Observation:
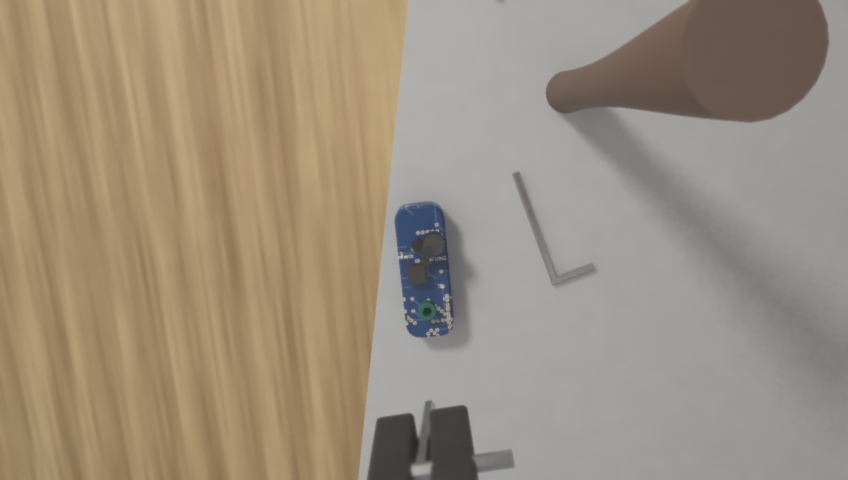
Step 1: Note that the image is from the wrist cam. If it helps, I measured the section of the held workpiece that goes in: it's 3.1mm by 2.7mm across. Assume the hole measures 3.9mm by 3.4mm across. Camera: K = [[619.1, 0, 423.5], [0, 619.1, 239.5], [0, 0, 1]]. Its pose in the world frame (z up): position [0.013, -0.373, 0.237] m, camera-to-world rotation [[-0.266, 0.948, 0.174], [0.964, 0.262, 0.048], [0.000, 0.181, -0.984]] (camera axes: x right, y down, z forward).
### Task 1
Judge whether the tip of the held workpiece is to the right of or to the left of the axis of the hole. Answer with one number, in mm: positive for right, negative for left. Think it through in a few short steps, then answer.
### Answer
Tip at (429, 405), hole at (427, 312)
Gap along the axis ≈ 78.9 mm
Pushed straight in, it lands at (427, 311)
Its miss has a component of 0.2 px right
Scale that way ≈ 2.7 px/mm
Offset = 0.2 / 2.7 = 0.1 mm
So: 0.1

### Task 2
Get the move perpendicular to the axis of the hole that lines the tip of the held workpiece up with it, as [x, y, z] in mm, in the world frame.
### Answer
[0.4, 0.0, 0.0]

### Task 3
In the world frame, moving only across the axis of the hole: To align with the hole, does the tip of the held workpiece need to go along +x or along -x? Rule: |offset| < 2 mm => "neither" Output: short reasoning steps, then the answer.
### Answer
Move right ≈ -0.1 mm, along [-0.28, 0.96, 0.00]
Move to the far side ≈ 0.4 mm, along [0.96, 0.28, 0.00]
x: -0.1 × -0.28 + 0.4 × 0.96 = 0.4 mm
So: neither

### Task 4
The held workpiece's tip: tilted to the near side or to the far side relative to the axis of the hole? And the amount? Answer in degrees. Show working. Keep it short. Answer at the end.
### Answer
If it were straight, the held workpiece would be seen about 25° from end-on
It's seen about 14° from end-on
Its tail end leans 25 - 14 = 11° to the near side, so its tip points to the far side
So: Far side, 11 deg

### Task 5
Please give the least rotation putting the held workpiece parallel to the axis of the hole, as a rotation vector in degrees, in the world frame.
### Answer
[-5, 10, 0]

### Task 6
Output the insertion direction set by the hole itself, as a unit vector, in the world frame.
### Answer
[0.00, 0.00, -1.00]

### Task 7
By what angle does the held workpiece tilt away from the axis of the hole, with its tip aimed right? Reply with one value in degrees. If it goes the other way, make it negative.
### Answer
2

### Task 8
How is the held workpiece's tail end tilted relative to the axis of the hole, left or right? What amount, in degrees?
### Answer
Left, 2 deg

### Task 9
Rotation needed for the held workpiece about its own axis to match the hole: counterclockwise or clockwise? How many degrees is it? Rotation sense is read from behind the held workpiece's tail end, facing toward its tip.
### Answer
Can't tell exactly from this view: probably between 9 deg clockwise and 21 deg counterclockwise. I'd look again from closer, or from another side.

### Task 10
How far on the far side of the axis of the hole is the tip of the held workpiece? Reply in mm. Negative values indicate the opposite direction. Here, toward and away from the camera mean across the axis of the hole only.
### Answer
-0.4
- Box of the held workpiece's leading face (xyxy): [423, 400, 435, 411]
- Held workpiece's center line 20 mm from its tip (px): (426, 429)
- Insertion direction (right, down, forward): [0.00, -0.18, 0.98]
